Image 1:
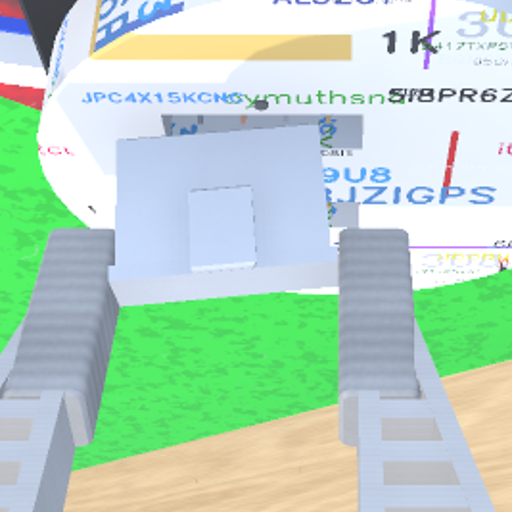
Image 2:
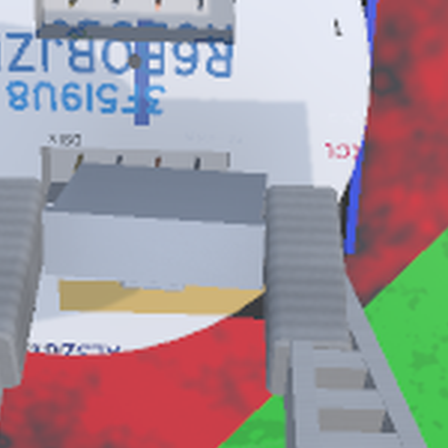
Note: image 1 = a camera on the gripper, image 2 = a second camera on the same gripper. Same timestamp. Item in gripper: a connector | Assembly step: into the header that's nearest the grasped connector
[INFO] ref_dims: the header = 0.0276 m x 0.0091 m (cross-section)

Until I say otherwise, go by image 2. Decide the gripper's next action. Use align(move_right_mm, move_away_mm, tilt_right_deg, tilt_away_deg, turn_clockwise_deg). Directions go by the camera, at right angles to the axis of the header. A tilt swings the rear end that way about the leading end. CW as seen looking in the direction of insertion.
align(-5.9, -0.5, 6, 2, 0)

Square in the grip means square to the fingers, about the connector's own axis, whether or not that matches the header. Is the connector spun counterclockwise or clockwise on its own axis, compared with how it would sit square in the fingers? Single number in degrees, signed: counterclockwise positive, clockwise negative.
0
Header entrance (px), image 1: (264, 132)
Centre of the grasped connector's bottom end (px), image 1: (220, 145)
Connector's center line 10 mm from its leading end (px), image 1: (223, 212)
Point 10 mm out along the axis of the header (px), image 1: (261, 196)
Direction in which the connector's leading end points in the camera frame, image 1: [-0.10, -0.84, 0.53]
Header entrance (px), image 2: (135, 178)
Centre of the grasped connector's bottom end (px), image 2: (173, 194)
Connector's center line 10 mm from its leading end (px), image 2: (163, 221)
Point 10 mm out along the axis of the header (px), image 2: (129, 206)
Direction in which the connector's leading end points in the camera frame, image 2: [0.11, -0.37, 0.92]
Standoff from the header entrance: 2.8 mm
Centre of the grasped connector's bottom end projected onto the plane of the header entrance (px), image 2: (174, 187)
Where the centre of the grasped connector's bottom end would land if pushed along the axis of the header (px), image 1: (221, 127)

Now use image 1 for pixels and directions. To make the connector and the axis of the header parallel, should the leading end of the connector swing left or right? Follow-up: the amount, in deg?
6° right

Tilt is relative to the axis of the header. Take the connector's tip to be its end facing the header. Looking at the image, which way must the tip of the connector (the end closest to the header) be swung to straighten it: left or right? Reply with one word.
right
